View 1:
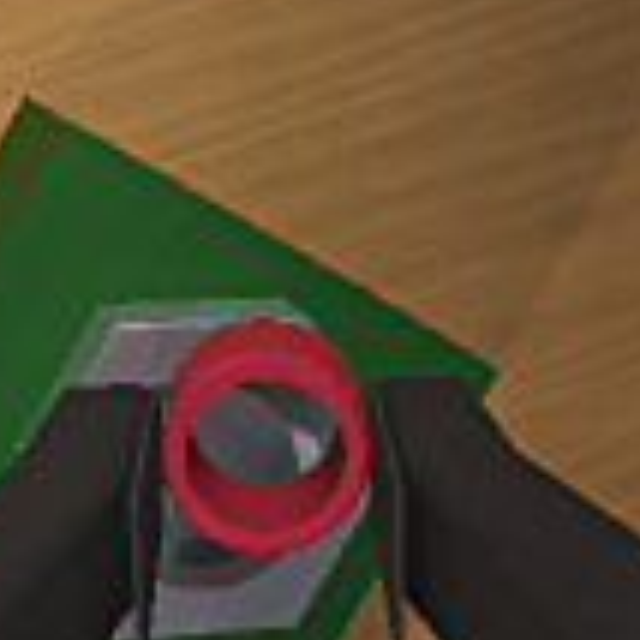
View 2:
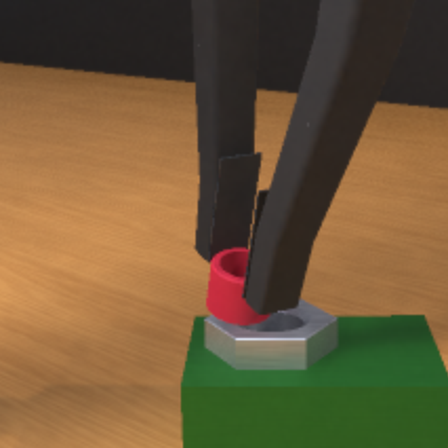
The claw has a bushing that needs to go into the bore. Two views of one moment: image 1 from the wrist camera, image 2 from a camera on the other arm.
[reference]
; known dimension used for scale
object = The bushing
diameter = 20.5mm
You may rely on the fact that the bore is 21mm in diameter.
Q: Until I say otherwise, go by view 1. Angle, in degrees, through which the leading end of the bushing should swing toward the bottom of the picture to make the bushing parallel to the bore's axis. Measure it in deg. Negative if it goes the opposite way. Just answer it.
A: 0
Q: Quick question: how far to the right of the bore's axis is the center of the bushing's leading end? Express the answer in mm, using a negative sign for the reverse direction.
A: +4.8
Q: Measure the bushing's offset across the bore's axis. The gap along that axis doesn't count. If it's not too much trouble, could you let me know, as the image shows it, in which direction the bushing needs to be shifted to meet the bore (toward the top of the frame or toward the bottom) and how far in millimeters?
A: Toward the bottom of the frame, 8.6 mm
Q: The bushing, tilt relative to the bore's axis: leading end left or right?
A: right
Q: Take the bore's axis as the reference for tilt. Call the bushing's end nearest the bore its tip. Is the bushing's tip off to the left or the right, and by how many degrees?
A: The right, 16°
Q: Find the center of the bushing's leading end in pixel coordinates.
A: (264, 412)
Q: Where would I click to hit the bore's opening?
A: (211, 482)
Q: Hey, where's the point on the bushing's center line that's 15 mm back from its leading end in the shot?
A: (265, 456)
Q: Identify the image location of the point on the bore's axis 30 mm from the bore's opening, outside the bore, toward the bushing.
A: (293, 583)
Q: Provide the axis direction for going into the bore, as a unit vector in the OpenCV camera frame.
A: [-0.30, -0.35, 0.89]
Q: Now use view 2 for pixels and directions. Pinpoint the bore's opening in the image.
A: (270, 317)
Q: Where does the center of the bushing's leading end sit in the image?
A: (238, 306)
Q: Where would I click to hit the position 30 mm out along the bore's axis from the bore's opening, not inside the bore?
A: (270, 223)
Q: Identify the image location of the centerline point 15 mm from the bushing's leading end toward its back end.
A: (244, 264)
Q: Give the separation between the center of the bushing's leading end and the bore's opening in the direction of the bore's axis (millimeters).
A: 4.0 mm
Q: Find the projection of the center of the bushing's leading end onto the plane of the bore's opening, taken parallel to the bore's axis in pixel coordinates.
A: (239, 318)
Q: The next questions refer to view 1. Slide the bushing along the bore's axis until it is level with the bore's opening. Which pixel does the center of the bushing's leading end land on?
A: (253, 402)
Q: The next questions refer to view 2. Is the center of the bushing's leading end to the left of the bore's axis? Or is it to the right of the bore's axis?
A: left
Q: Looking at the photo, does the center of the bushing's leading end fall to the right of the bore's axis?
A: no
